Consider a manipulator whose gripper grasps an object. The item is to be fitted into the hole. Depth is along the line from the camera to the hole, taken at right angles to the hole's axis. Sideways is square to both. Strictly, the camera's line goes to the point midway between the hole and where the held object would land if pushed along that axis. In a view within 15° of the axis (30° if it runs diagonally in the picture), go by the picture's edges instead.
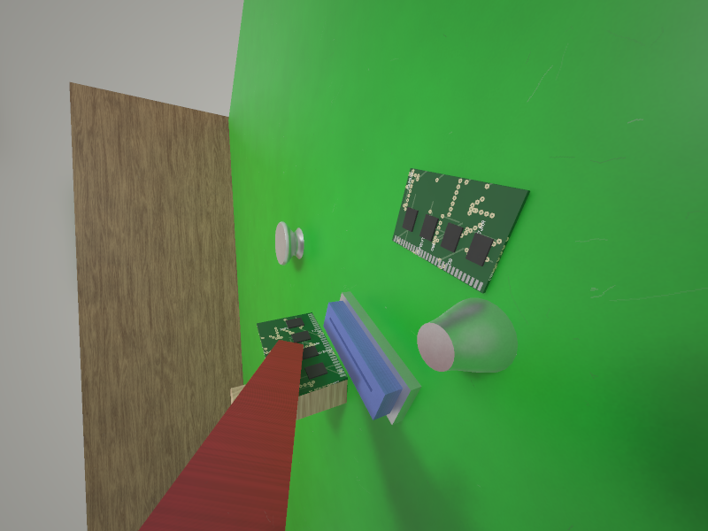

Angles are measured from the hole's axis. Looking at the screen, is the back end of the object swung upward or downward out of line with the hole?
downward

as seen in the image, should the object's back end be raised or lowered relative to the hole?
it should be raised.

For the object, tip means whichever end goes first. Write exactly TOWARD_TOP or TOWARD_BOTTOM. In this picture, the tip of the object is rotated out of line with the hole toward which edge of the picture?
TOWARD_TOP

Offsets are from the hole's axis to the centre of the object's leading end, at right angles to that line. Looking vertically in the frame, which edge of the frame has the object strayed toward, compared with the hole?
The top edge

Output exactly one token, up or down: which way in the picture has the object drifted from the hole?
up

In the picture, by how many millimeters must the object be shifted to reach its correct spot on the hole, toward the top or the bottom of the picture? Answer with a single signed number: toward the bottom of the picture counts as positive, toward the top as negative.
+8 mm

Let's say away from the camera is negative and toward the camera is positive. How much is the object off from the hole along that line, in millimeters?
-8 mm

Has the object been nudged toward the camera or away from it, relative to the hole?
Away from it

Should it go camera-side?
Yes.

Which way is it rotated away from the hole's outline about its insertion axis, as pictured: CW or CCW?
CCW

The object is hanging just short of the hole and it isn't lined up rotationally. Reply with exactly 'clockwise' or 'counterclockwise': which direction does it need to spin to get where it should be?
clockwise

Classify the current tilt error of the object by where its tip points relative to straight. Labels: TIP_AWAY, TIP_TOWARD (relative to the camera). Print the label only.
TIP_TOWARD

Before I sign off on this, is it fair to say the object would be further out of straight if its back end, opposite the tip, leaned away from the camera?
Yes

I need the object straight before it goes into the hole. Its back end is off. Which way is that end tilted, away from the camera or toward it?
Away from the camera.
